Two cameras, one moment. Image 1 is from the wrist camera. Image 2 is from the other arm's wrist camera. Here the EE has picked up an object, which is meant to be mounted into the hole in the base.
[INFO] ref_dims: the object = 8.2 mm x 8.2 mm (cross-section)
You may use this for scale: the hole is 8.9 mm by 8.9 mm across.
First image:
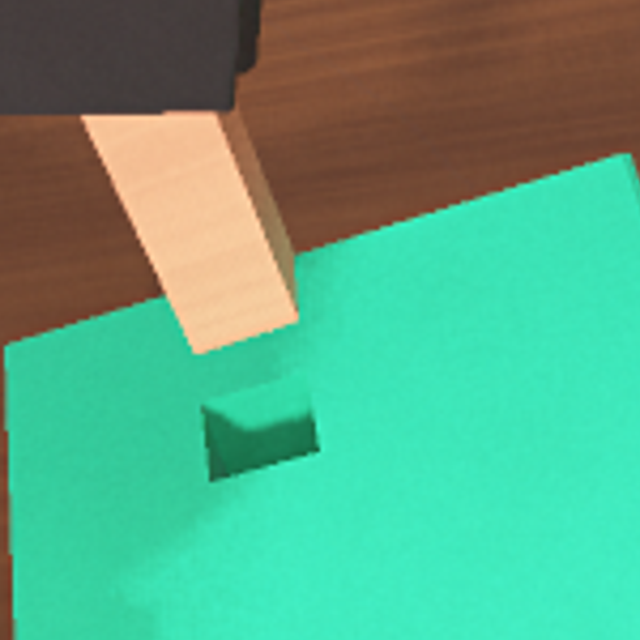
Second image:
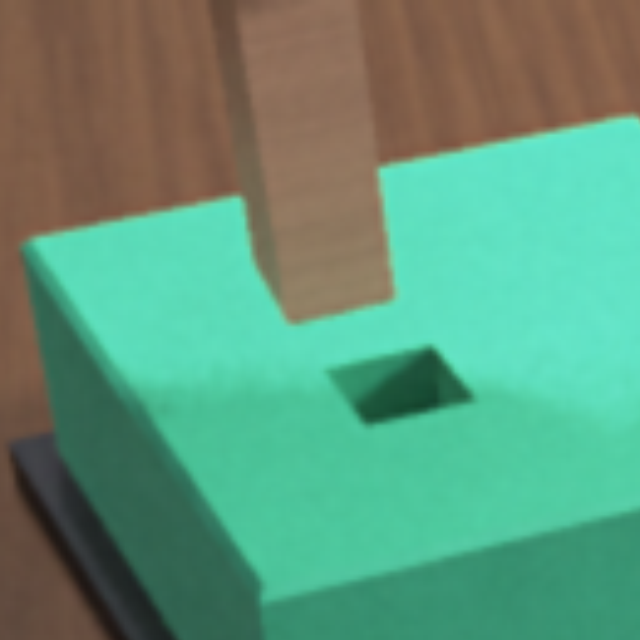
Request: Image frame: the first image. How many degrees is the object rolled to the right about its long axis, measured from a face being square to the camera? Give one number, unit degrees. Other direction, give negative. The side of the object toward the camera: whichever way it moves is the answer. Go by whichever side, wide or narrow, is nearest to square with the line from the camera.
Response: -13

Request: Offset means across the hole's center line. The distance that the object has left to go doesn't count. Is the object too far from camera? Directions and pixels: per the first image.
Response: Yes

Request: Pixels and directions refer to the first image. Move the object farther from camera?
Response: No

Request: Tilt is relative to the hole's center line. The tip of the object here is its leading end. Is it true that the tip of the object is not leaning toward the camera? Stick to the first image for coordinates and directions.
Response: No

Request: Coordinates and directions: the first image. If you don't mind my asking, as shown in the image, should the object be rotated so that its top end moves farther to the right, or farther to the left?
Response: Its top end should move 4° farther to the right.

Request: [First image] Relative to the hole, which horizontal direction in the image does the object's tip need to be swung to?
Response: Left
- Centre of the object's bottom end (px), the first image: (246, 306)
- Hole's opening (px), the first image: (258, 426)
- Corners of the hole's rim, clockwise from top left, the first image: (200, 402), (306, 371), (320, 452), (209, 482)
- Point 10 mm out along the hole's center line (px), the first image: (226, 334)
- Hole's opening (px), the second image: (399, 384)
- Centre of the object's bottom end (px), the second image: (325, 286)
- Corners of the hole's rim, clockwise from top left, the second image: (322, 369), (433, 344), (478, 400), (365, 426)
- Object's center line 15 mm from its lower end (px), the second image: (297, 101)
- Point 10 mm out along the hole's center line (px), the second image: (387, 262)
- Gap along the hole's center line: 8 mm
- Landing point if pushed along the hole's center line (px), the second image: (337, 387)
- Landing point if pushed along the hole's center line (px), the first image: (271, 382)
